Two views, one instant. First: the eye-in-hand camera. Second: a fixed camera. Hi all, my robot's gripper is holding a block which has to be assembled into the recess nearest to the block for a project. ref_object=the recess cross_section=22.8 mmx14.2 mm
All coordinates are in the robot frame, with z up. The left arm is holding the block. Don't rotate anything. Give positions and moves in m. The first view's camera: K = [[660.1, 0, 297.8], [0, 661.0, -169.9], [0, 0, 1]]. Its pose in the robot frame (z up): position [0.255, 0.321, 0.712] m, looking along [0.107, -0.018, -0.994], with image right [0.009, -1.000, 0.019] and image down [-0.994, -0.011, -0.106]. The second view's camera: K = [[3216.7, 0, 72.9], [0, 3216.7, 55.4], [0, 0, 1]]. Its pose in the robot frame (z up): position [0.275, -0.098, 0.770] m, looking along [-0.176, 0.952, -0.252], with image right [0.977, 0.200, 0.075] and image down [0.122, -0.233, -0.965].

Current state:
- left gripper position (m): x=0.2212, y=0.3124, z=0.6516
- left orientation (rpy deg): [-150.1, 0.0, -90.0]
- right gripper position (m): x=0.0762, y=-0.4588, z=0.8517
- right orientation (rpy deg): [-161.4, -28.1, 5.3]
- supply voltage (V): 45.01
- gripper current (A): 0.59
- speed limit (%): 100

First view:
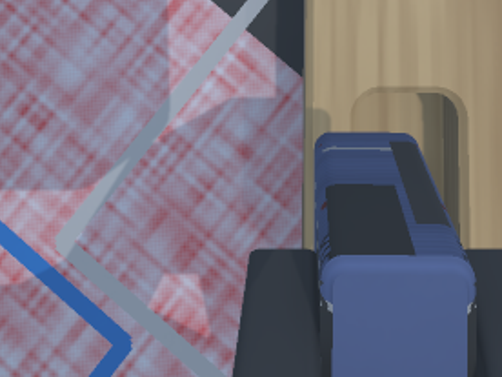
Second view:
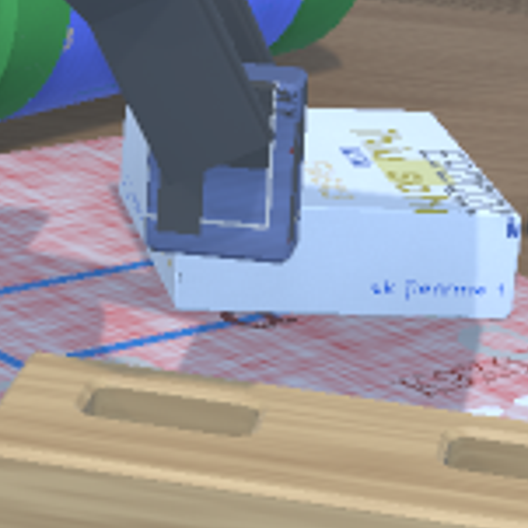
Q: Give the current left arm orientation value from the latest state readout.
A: [-150.1, 0.0, -90.0]
